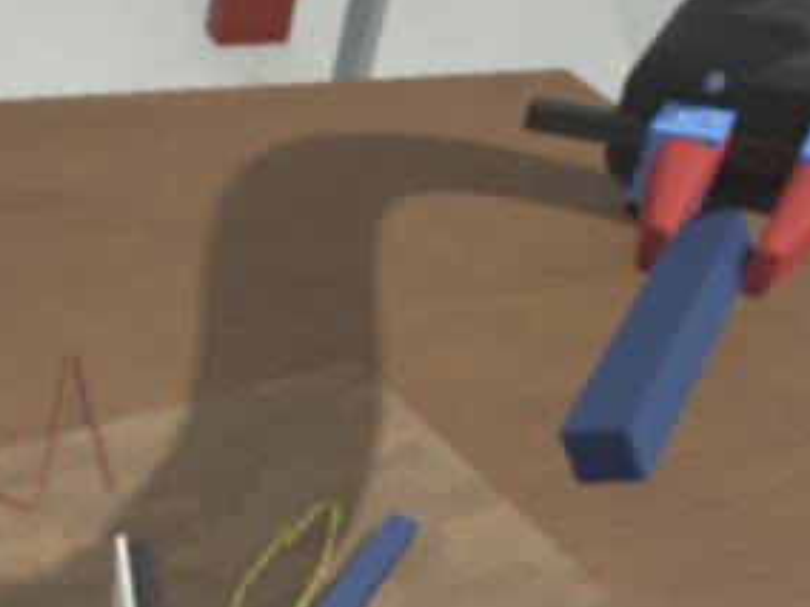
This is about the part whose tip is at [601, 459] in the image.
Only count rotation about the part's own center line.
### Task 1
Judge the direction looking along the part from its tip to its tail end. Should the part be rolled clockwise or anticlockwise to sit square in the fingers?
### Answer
Clockwise
